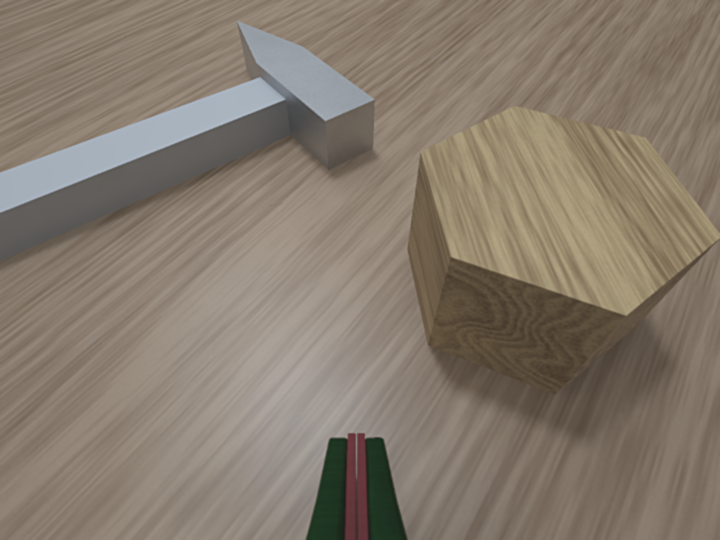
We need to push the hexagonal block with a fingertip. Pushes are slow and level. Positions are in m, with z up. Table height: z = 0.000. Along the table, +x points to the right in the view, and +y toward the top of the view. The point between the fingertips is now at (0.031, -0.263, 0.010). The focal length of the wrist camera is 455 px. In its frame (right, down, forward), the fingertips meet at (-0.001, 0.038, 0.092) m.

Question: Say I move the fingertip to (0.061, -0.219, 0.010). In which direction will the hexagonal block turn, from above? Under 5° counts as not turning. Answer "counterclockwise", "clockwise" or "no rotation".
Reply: clockwise

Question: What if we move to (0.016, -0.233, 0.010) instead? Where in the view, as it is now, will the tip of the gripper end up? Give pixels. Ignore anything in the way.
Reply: (294, 329)

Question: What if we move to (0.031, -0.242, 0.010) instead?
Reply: (356, 366)

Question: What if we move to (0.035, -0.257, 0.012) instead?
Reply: (374, 426)

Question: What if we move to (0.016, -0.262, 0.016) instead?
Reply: (279, 446)

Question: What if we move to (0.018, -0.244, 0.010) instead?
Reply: (297, 373)
